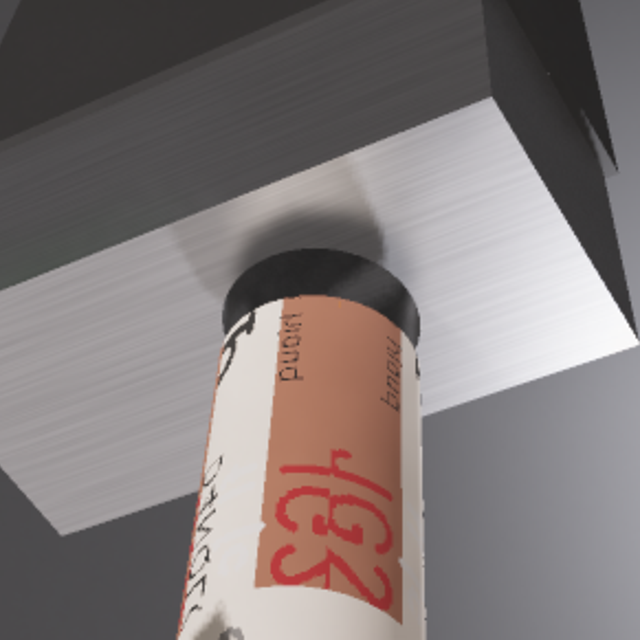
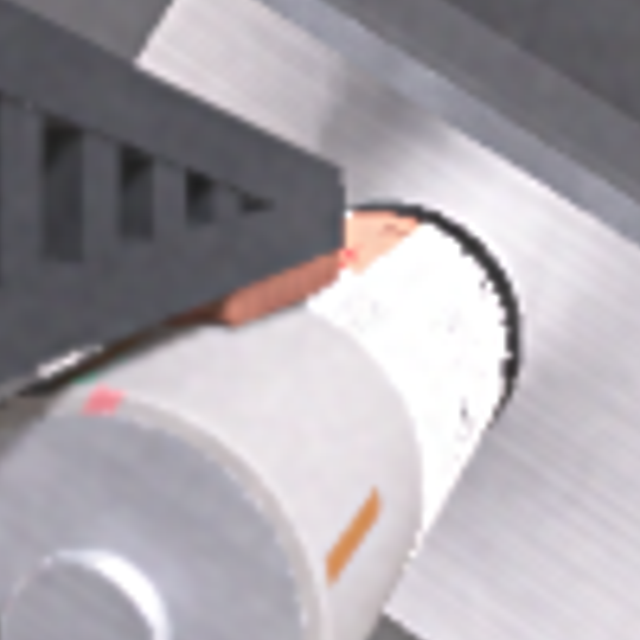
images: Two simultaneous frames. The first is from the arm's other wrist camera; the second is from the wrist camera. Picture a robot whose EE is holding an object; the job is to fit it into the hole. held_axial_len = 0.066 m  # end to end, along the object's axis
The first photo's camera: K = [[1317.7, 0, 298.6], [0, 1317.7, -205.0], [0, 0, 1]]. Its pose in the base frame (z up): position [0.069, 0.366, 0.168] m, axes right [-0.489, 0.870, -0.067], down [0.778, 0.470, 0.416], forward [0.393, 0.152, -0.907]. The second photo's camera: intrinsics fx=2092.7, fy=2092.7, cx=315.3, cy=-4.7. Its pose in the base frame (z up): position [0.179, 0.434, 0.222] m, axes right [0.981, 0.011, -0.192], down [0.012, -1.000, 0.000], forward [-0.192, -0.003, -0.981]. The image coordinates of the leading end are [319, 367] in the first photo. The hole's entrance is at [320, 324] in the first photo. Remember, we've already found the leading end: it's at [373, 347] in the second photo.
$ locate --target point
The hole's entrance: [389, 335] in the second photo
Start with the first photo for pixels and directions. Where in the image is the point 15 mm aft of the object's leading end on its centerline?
[309, 518]
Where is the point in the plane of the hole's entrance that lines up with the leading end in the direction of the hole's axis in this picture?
[322, 322]
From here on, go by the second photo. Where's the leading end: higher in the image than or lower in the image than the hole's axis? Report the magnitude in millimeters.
0 mm
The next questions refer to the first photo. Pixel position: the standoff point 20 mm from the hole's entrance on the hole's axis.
[308, 517]
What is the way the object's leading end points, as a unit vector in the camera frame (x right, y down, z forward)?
[0.07, -0.42, 0.91]
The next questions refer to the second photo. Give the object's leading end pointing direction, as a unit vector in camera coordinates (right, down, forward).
[0.19, 0.00, 0.98]
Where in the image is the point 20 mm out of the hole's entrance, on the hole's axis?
[338, 387]
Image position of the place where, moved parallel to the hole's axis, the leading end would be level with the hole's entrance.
[385, 335]
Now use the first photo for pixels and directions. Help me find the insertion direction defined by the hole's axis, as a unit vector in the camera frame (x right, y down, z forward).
[0.07, -0.42, 0.91]
